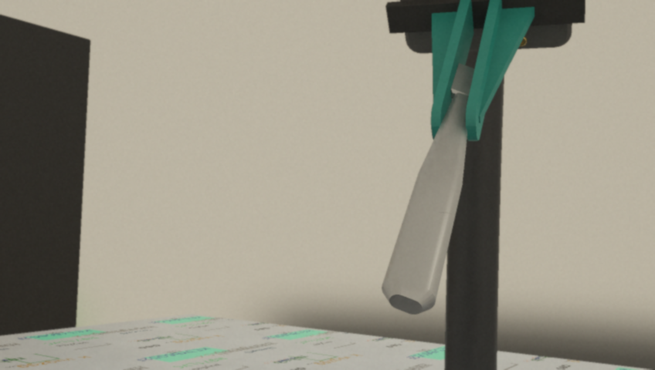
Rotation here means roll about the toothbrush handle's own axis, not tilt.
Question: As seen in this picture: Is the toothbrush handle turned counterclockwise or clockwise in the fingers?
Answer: clockwise

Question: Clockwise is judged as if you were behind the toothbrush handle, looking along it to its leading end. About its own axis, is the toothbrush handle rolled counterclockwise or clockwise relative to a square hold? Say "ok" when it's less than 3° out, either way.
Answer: counterclockwise

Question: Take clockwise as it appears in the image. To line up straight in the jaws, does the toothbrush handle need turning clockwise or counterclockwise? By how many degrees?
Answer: 24° counterclockwise

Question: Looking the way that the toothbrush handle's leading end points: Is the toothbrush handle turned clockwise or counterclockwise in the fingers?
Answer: counterclockwise
